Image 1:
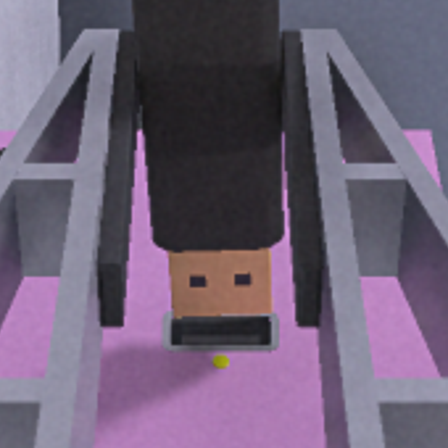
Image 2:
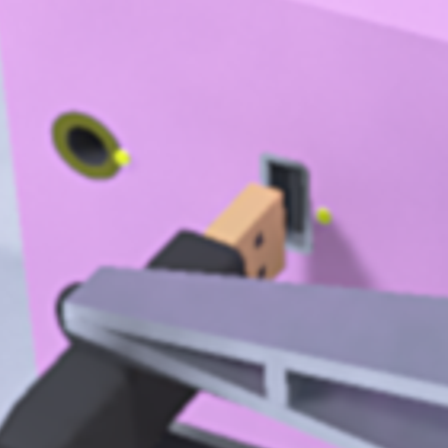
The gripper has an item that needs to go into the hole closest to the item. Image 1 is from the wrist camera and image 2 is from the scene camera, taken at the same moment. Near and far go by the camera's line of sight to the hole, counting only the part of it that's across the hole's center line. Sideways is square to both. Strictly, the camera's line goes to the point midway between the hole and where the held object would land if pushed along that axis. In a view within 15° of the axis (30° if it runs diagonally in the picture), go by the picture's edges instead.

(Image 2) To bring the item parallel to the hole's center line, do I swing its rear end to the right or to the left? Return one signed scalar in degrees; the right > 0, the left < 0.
+2

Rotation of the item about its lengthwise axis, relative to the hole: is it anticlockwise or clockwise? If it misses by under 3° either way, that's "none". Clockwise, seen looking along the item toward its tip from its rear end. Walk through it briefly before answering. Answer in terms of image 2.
Across its tip, its midline runs from (253,218) to (285,229)
Matched to the hole, that would run from (253,218) to (285,229)
So it's rolled about 0°
=> none

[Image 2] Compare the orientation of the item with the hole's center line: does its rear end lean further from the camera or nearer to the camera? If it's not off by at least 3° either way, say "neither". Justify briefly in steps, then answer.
If it were straight, the item would be seen about 47° from end-on
It's seen about 51° from end-on
Its rear end leans 51 - 47 = 4° further from the camera, so its tip points nearer to the camera
=> further

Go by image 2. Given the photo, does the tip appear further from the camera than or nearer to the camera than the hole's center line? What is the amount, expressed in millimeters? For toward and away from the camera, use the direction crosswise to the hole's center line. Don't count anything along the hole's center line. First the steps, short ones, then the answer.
Image 2: tip at (269,224), hole at (286,204)
Image 1: tip at (222,304), hole at (220,330)
Let g be the gap along the axis, d the offset away from image 2's camera, and s the offset to the right in image 2
s ≈ 0.0 mm
In image 2 it looks 3.2 mm out along the axis: 0.72 g + 0.69 d = 3.2
In image 1 it looks 0.2 mm across the axis (right is positive): -0.86 d - 0.52 s = 0.2
Solving: g = 4.7 mm, d = -0.2 mm
=> 0.2 mm nearer
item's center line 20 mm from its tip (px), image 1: (215,170)
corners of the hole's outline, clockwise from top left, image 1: (170,315), (270,315), (271,345), (169,345)
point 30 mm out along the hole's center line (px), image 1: (221,141)
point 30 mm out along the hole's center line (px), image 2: (167,348)
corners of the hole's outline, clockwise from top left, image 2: (266,158), (302,168), (305,249), (270,238)
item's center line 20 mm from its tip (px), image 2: (179,322)
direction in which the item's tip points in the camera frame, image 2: [0.47, -0.61, 0.63]
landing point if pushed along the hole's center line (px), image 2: (286,203)
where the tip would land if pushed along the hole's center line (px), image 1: (222,331)
